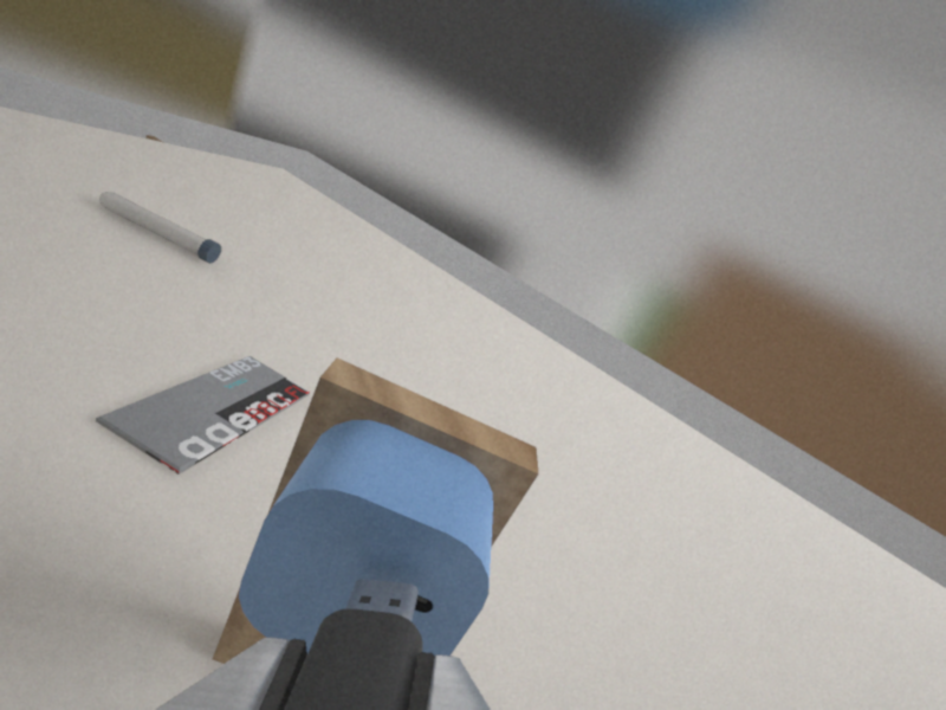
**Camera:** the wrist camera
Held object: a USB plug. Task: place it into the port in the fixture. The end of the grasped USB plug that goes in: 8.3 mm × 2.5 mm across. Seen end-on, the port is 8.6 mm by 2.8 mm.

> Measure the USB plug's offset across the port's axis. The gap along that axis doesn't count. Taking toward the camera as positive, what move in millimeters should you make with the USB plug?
-3.2 mm
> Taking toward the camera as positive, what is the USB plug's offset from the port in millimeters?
3.2 mm
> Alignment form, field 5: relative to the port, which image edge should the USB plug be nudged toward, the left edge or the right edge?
Right edge
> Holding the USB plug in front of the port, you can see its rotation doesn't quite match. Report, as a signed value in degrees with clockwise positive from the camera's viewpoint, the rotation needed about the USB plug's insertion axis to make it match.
+22 degrees
